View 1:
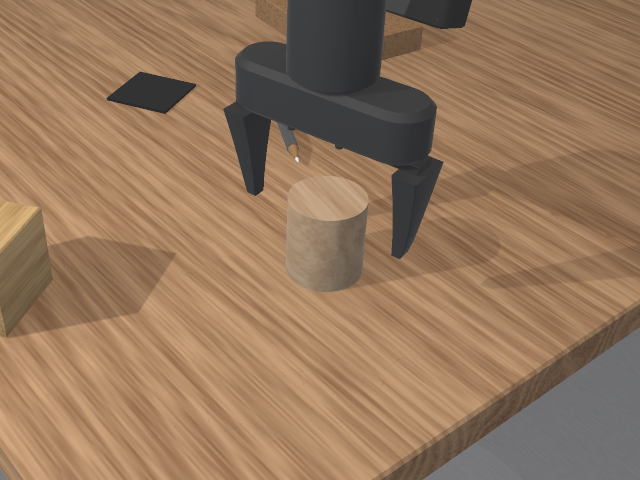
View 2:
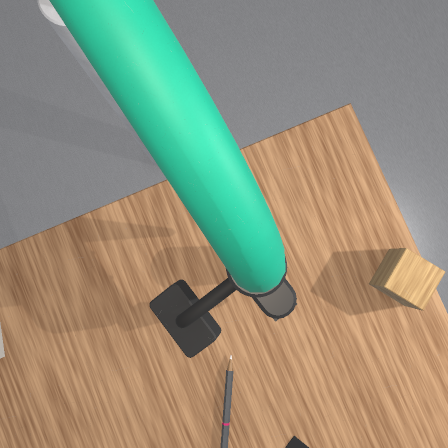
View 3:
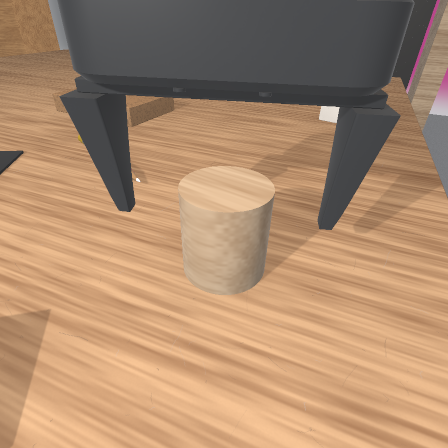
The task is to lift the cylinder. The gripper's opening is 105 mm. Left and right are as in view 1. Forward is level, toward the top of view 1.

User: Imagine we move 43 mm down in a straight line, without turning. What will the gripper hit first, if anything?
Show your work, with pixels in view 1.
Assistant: Path of the gripper's tip: [324, 221] to [321, 275]
Height above the table: 37 mm to -7 mm
After 37 mm, a finger hits the table at [392, 296].
Answer: The table
